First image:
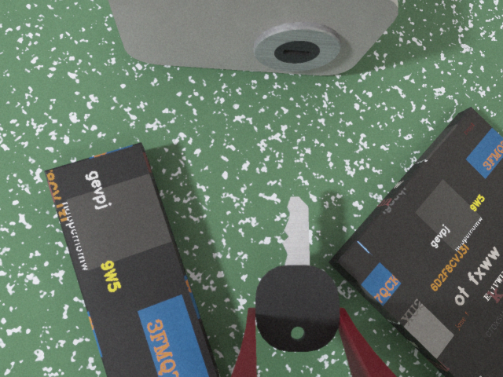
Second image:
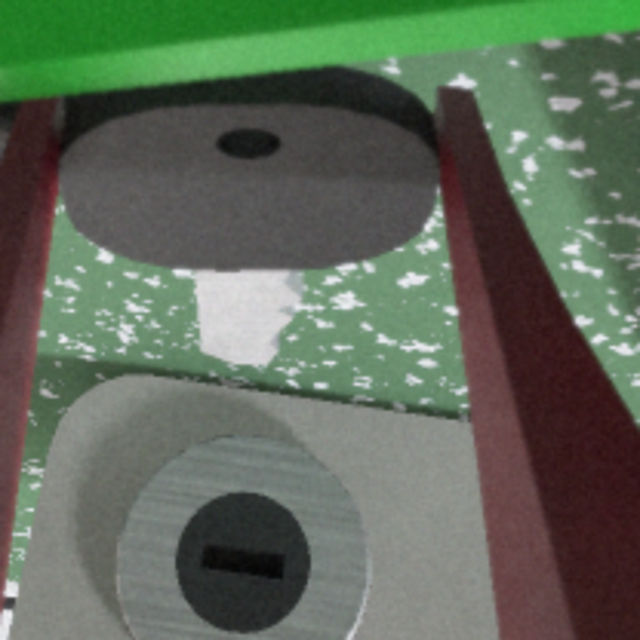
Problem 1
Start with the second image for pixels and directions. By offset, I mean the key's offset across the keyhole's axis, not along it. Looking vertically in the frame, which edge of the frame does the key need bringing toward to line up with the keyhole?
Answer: The bottom edge
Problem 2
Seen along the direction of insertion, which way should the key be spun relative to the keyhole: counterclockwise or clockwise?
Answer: It should be spun clockwise.
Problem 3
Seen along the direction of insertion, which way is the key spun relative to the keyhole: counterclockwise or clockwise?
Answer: It's spun counterclockwise.
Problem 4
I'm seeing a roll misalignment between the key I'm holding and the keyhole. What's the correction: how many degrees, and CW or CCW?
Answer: 8° CW
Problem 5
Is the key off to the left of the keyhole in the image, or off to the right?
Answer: It's off to the right.
